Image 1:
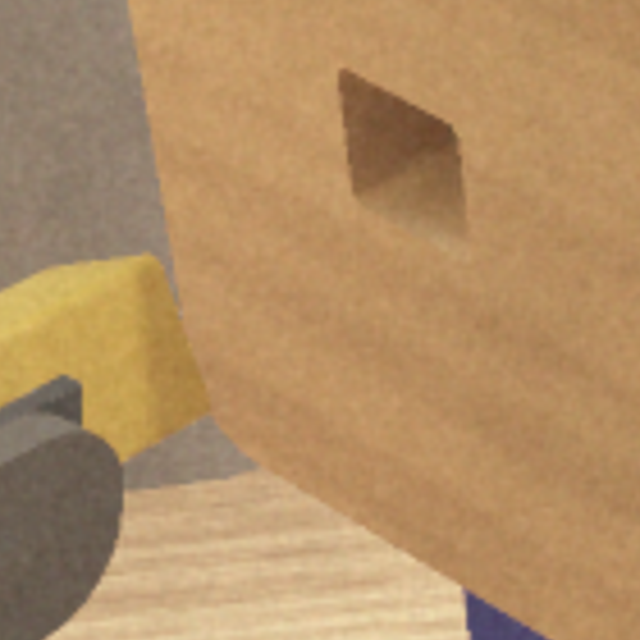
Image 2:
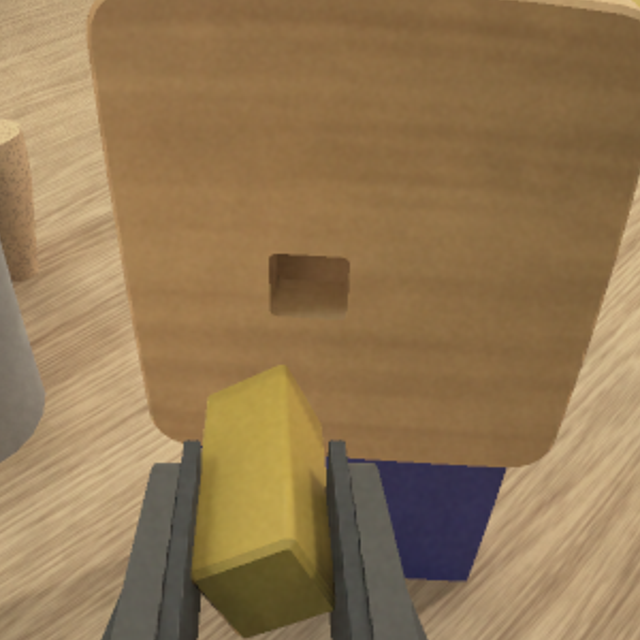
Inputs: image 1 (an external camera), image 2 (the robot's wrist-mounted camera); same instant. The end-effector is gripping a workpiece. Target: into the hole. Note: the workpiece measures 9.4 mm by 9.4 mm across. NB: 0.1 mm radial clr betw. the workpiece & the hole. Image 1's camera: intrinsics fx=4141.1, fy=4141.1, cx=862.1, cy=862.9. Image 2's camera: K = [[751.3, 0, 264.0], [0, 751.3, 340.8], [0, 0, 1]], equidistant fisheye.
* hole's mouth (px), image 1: [404, 166]
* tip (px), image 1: [133, 337]
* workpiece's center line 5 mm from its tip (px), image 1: [72, 370]
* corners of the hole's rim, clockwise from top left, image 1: [335, 63], [457, 128], [472, 267], [353, 202]
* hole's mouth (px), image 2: [308, 287]
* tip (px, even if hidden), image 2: [265, 410]
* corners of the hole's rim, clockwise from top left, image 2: [268, 253], [350, 257], [346, 320], [270, 315]
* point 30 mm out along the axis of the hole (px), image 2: [280, 485]
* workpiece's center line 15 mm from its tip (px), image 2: [265, 504]
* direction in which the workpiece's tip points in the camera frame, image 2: [0.00, -0.49, 0.87]
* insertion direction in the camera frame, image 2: [0.13, -0.66, 0.74]
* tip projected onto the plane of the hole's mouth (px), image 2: [284, 302]
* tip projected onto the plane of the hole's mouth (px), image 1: [371, 182]
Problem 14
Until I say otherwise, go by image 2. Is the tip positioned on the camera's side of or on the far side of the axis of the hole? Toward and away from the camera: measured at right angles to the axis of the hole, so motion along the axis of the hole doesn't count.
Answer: far side
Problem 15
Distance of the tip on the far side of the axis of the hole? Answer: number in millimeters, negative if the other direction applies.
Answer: +3
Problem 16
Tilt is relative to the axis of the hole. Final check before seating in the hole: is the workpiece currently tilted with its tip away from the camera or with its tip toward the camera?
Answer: It is tilted with its tip 13.2° away from the camera.
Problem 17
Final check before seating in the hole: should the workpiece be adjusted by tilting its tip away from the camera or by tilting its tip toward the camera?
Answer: It should be adjusted by tilting its tip 13.2° toward the camera.
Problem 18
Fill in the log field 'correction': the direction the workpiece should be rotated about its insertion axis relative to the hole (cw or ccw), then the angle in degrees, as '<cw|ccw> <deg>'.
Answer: cw 26.5
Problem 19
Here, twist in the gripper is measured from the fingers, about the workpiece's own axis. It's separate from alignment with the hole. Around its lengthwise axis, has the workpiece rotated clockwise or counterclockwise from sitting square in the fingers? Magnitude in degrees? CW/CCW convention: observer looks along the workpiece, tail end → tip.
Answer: 27.2° counterclockwise
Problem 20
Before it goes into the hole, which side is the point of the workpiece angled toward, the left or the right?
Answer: It's angled toward the left.
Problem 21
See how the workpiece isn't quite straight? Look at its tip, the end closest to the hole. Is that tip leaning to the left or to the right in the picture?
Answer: Left
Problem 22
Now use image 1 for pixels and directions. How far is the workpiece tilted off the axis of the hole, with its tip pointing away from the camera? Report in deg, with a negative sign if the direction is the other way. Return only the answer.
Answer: +14.1
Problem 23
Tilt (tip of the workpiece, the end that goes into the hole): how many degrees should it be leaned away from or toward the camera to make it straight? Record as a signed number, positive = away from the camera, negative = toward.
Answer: -14.1°
